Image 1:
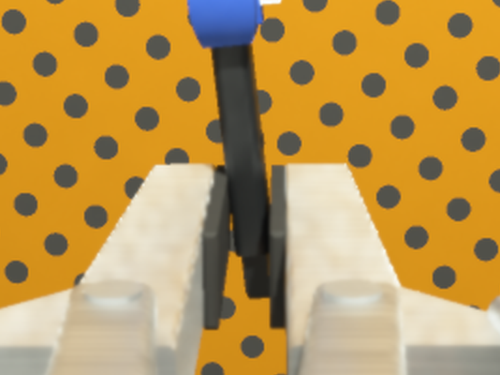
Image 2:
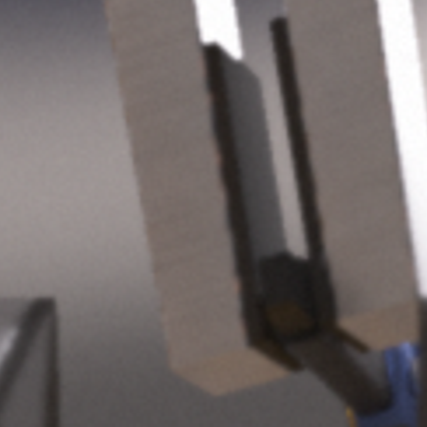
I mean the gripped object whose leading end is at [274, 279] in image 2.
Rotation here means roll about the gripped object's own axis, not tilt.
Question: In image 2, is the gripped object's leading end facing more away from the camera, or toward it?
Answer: toward

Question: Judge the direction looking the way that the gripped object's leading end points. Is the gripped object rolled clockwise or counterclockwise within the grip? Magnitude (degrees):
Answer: clockwise, 2 degrees
